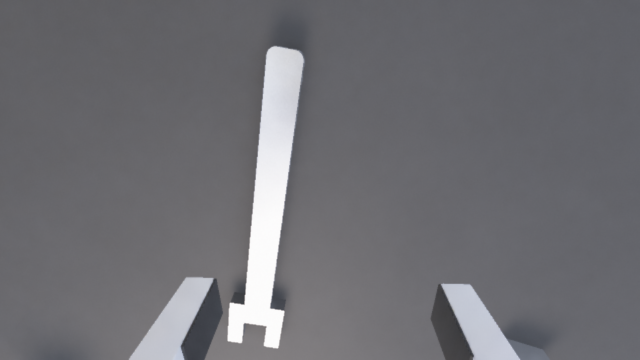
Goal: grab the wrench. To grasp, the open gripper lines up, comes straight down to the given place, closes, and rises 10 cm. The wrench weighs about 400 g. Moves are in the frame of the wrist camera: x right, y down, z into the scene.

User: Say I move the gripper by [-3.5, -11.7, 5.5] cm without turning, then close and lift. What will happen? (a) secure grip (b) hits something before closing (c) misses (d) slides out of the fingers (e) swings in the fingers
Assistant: c

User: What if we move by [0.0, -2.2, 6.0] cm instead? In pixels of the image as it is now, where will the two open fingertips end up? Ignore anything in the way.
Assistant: [259, 208] and [388, 211]

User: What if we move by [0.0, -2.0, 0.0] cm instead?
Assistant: [220, 232] and [434, 237]
